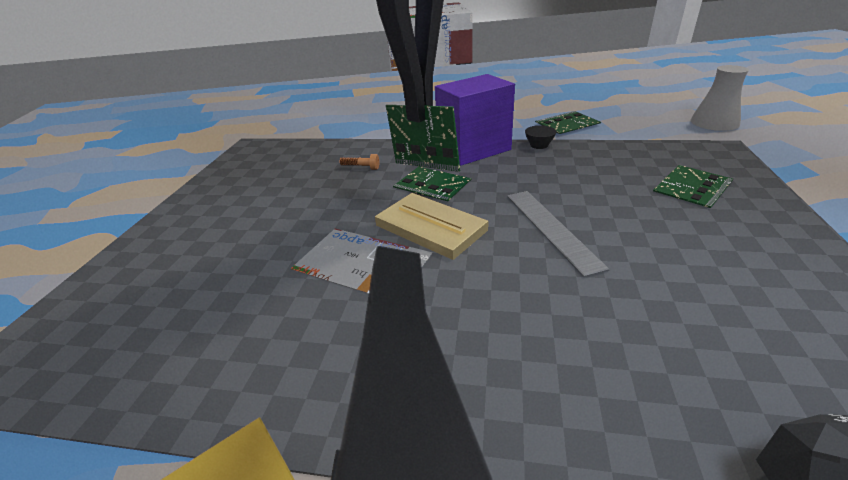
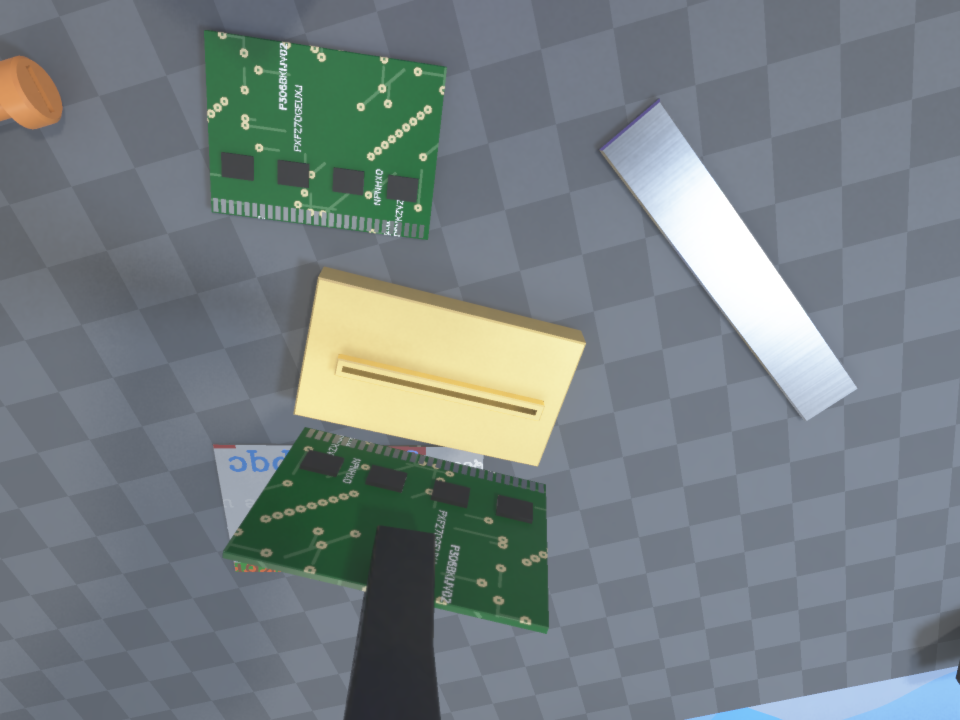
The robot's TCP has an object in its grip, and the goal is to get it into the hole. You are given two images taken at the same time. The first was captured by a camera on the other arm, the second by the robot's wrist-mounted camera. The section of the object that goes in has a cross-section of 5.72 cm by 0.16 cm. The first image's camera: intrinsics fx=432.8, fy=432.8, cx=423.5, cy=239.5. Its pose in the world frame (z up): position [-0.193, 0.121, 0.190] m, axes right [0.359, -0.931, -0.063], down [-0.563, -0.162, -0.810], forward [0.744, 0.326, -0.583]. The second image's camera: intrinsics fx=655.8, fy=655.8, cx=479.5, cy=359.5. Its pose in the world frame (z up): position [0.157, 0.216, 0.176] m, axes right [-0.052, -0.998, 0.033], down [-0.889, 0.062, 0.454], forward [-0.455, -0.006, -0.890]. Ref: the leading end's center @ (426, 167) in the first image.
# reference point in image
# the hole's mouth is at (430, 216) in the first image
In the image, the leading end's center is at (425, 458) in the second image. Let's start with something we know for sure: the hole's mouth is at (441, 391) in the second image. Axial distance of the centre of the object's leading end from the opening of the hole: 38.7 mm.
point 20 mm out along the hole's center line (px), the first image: (429, 193)
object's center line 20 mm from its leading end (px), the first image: (422, 139)
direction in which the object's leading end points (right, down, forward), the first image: [0.14, 0.86, 0.49]
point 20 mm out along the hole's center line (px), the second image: (440, 429)
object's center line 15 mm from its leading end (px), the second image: (414, 496)
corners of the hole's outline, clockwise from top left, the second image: (344, 366), (535, 409), (533, 415), (343, 372)
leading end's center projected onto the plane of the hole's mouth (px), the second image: (430, 378)
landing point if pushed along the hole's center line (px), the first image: (429, 212)

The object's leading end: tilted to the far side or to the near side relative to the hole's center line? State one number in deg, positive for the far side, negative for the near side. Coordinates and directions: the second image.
3

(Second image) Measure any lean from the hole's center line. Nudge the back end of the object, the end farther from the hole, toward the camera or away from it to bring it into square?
Away from it

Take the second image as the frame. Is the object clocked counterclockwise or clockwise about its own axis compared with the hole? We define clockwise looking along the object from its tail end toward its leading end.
counterclockwise

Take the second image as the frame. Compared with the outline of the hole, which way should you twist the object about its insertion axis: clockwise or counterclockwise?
Twist it clockwise.

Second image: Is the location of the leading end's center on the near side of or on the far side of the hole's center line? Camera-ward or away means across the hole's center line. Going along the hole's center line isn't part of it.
near side

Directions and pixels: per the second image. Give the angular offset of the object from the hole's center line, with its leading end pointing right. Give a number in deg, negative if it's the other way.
7

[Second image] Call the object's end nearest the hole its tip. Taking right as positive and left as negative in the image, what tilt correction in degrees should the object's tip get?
-7°

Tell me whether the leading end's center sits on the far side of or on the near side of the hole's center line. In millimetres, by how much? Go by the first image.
5 mm to the far side

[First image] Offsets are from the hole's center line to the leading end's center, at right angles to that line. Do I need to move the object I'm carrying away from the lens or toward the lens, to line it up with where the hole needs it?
I need to move it toward the lens.
